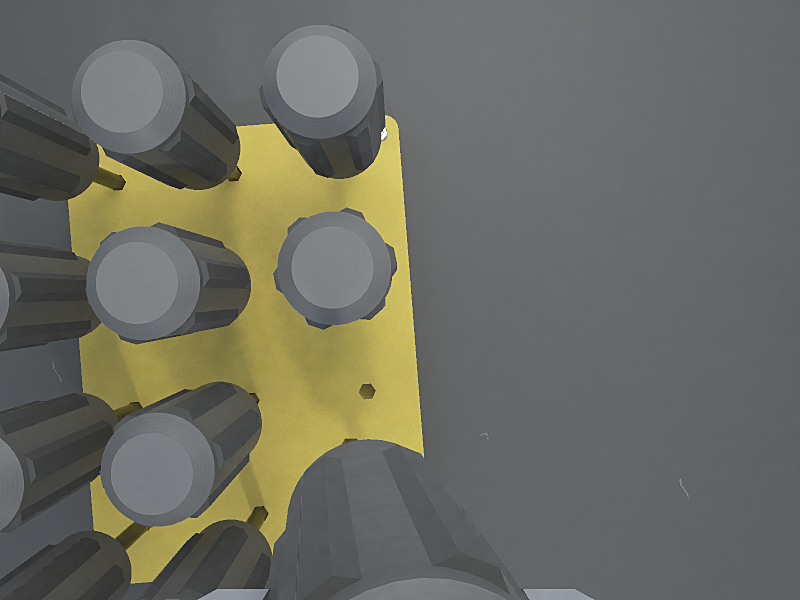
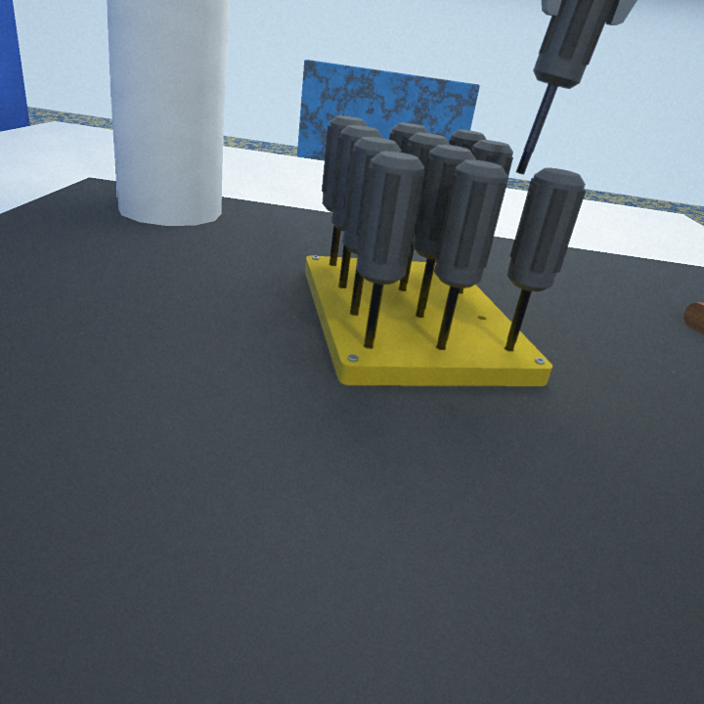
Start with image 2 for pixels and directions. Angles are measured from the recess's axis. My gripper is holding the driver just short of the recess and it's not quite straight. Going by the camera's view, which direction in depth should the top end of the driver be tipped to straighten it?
Toward the camera
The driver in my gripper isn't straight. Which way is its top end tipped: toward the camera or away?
Away from the camera.
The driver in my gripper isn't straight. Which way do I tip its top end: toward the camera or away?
Toward the camera.
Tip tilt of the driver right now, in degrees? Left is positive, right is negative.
+6°
